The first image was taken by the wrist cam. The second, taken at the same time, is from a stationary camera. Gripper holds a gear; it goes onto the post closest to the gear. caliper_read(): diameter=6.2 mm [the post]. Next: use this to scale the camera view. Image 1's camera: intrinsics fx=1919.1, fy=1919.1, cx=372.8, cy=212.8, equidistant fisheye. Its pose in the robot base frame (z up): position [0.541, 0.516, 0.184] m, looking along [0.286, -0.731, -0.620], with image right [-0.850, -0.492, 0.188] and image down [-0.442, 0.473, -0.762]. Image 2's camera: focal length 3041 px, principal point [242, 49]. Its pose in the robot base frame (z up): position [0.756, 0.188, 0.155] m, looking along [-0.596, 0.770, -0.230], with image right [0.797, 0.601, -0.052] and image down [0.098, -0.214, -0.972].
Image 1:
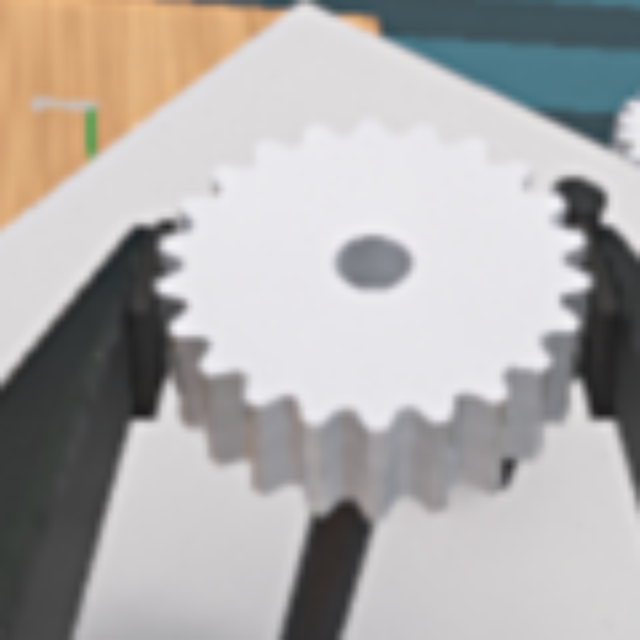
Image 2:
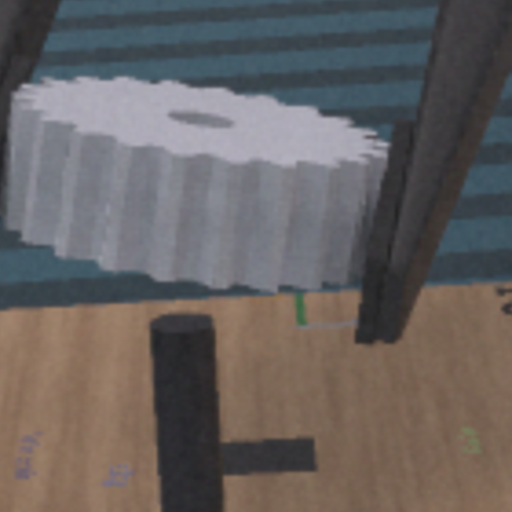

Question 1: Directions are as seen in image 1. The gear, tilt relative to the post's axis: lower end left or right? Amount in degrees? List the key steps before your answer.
Lower end at [373, 355]
10 mm back along its center line: [373, 275]
If it were straight, that would be at [395, 269]
The difference has a component of 20.4 px left
At about 12.08 px/mm, that's 20.4 / 12.08 = 1.7 mm
Its upper end leans asin(1.7 / 10) = 10° that way, so its lower end points right
Answer: Right, 10 deg
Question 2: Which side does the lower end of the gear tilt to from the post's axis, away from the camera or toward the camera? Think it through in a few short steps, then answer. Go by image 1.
If it were straight, the gear would be seen about 48° from end-on
It's seen about 42° from end-on
Its upper end leans 48 - 42 = 6° toward the camera, so its lower end points away from the camera
Answer: Away
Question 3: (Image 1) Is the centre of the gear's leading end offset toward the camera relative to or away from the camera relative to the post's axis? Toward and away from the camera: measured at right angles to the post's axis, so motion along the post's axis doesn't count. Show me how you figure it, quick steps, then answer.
Image 1: lower end at [373, 355], post at [365, 437]
Image 2: lower end at [184, 238], post at [181, 322]
Let g be the gap along the axis, d the offset away from image 1's camera, and s the offset to the right in image 1
s ≈ -1.1 mm
In image 1 it looks 7.0 mm out along the axis: 0.71 g + 0.7 d = 7.0
In image 2 it looks 7.8 mm out along the axis: 0.95 g - 0.3 d + 0.1 s = 7.8
Solving: g = 8.7 mm, d = 1.2 mm
Answer: Away
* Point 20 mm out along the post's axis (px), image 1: [410, 270]
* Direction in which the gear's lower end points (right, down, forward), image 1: [0.00, 0.72, 0.70]
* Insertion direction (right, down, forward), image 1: [-0.19, 0.76, 0.62]
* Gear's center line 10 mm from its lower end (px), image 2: [199, 134]
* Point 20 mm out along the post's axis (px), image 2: [169, 118]
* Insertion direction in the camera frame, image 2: [0.05, 0.97, 0.23]
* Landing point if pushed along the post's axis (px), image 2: [189, 326]
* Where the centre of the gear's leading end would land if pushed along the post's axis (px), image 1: [354, 425]
